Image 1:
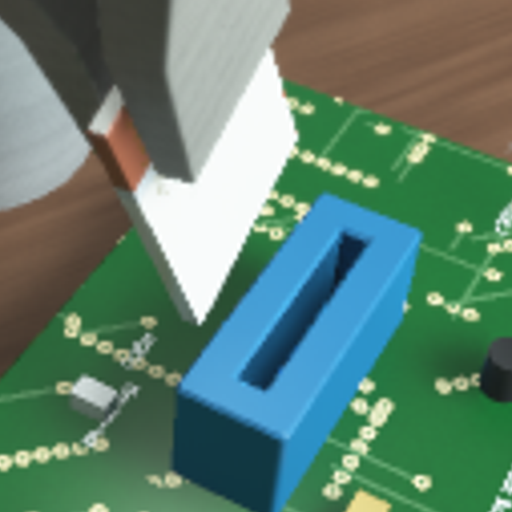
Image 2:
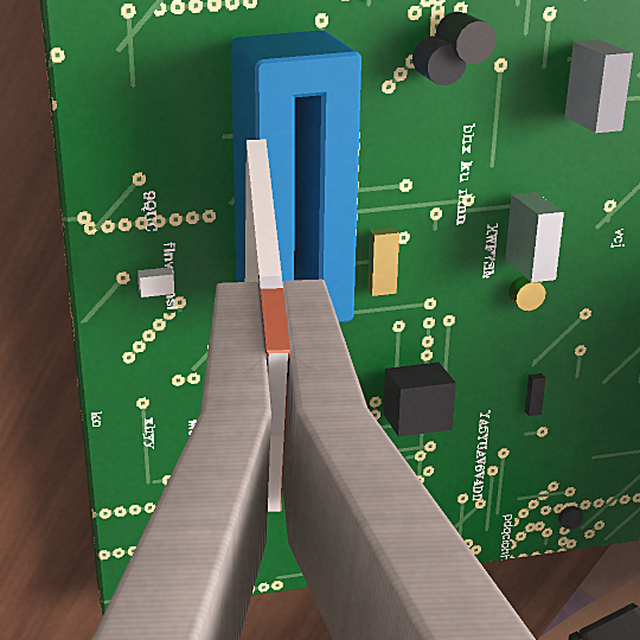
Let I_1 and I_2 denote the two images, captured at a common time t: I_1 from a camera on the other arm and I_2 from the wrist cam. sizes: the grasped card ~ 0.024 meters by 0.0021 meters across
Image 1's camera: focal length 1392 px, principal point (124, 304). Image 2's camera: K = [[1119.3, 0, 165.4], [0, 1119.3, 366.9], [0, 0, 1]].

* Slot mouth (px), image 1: (305, 304)
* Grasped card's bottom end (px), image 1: (242, 227)
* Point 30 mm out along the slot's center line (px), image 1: (342, 74)
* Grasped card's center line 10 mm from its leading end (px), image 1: (219, 171)
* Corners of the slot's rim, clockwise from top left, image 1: (342, 228), (368, 239), (265, 388), (236, 375)
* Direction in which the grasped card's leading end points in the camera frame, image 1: [0.29, 0.50, 0.82]
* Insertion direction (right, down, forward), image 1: [-0.01, 0.69, 0.73]
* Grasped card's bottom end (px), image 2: (254, 225)
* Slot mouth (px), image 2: (308, 200)
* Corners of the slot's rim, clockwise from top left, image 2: (295, 98), (322, 96), (319, 292), (295, 295)
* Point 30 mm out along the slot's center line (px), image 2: (389, 297)
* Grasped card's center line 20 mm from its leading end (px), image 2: (266, 349)
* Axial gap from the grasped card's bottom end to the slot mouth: 6.9 mm
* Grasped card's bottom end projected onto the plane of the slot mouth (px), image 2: (241, 205)
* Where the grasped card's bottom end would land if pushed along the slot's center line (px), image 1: (237, 274)
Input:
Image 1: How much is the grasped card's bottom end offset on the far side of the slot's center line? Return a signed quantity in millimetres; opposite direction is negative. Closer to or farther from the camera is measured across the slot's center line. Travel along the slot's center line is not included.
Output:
3.1
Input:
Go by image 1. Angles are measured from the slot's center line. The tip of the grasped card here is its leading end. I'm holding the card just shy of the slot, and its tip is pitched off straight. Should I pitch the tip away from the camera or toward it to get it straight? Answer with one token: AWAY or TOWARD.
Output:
TOWARD
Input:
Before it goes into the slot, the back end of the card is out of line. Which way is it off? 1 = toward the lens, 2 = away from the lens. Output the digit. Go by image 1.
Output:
1
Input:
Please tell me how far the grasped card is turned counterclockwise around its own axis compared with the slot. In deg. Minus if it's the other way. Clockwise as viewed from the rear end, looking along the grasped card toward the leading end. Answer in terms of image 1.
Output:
1
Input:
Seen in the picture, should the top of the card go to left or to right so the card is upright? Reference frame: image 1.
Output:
right
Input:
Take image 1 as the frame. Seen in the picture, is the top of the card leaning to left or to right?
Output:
left
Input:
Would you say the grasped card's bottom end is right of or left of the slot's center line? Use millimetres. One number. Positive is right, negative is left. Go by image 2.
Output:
-8.3
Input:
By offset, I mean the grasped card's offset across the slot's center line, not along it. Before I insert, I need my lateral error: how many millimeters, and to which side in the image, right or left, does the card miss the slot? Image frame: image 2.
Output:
8.3 mm, left
